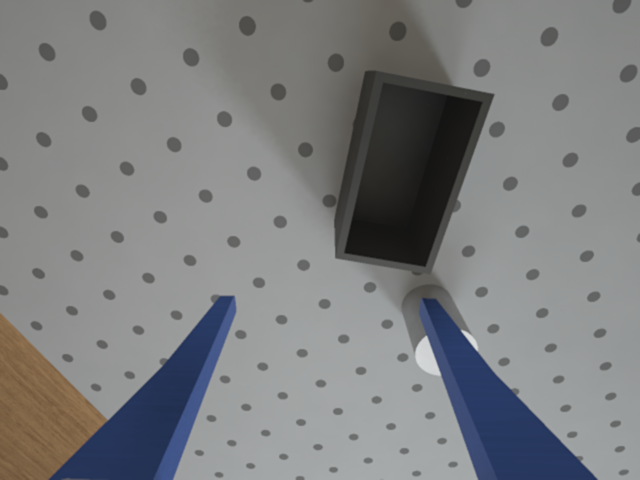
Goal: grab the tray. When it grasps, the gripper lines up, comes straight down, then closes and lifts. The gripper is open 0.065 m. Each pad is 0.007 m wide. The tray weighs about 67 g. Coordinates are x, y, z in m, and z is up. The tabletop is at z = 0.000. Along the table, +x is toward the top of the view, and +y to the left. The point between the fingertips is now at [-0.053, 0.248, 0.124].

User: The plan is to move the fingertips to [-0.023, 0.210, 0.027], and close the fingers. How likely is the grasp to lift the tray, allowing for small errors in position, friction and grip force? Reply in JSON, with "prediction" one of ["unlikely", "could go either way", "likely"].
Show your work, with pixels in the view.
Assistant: Open fingertips: [339, 158] and [456, 159]
Their height above the table: 0.027 m
Way in: clear.
The fingers overlap it by 0.029 m from their tips.
Width at the pads: 0.055 m
Once gripped, the pads press on it about 10° from head-on.
Weight: about 67 g
Center of mass: [395, 168], 0.006 m horizontally from the middle of where it's gripped
The pads can hold that.
Answer: {"prediction": "likely"}
